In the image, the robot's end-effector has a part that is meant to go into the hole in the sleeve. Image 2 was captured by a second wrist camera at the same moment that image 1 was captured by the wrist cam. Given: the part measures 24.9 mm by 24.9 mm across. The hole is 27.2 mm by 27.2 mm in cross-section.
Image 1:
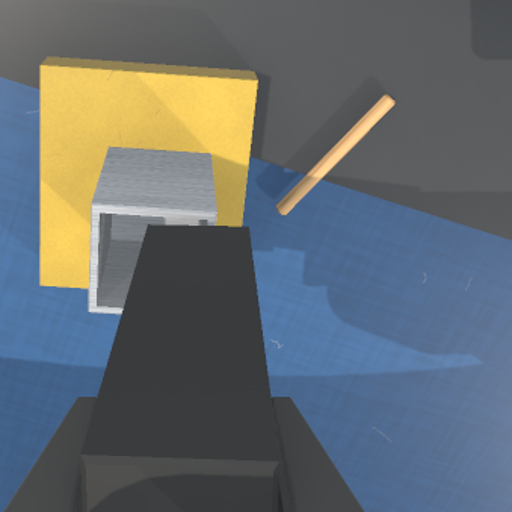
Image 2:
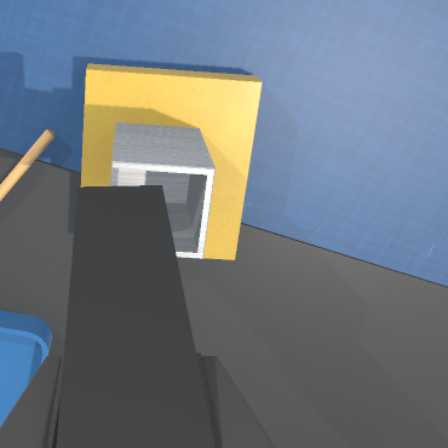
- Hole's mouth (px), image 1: [150, 264]
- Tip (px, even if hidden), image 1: [197, 271]
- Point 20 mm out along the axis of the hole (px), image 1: [146, 308]
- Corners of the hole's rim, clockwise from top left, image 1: [99, 212], [207, 219], [199, 312], [96, 306]
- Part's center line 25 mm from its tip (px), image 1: [194, 319]
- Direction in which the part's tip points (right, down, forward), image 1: [0.05, -0.22, 0.97]
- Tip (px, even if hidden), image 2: [120, 220]
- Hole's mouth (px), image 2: [159, 212]
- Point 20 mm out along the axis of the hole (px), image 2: [162, 243]
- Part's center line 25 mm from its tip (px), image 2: [123, 272]
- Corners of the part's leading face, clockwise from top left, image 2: [80, 187], [159, 186], [157, 250], [83, 252]
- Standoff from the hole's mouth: 4.5 mm
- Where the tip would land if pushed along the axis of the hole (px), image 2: [120, 213]
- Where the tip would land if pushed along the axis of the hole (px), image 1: [197, 262]
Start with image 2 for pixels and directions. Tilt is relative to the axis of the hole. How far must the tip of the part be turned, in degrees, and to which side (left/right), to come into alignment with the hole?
3 degrees, right
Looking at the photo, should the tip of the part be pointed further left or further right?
It should be pointed further right.
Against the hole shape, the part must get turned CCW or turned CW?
CW
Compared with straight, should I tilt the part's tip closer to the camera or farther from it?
Farther from the camera.
